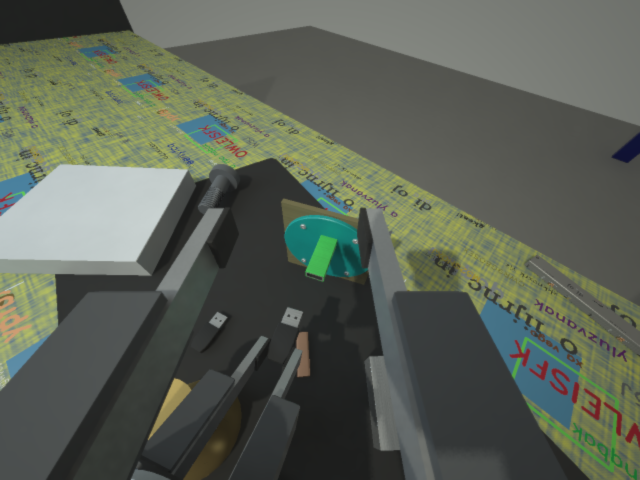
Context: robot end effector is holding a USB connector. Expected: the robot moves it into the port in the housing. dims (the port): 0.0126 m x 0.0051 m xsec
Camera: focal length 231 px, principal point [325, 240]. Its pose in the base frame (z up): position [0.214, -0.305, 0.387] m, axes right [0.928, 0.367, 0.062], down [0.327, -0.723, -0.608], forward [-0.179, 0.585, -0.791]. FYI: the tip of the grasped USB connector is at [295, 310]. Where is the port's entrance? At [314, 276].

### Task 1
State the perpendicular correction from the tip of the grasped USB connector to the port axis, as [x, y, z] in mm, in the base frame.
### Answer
[4.1, 0.3, 0.6]
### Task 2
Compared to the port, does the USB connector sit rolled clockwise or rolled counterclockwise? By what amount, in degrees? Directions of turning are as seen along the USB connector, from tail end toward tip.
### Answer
Hard to tell from this view: probably between 9 degrees clockwise and 19 degrees counterclockwise. I'd look again from closer, or from another side.
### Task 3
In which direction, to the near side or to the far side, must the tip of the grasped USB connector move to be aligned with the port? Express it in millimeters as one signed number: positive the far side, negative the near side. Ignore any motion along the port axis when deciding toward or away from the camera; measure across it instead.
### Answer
-1.2
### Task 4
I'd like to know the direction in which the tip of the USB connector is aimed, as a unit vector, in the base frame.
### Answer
[-0.09, 1.00, 0.00]
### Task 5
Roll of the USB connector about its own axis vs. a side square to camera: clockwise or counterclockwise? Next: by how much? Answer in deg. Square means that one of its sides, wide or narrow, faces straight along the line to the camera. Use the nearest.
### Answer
Can't tell exactly from this view: somewhere between 1 degree counterclockwise and 30 degrees counterclockwise. I'd look again from closer, or from another side.
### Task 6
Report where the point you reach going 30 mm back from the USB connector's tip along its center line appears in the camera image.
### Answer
[278, 353]
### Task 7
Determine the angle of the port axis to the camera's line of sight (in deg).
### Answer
63 degrees
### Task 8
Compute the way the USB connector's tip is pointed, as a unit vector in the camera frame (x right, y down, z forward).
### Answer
[0.29, -0.75, 0.60]
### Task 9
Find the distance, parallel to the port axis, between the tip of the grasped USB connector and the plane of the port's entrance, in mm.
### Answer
30.2 mm
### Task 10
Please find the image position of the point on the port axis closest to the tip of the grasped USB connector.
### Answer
[300, 311]
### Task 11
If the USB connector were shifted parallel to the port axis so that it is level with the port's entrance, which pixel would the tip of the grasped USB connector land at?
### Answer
[309, 275]
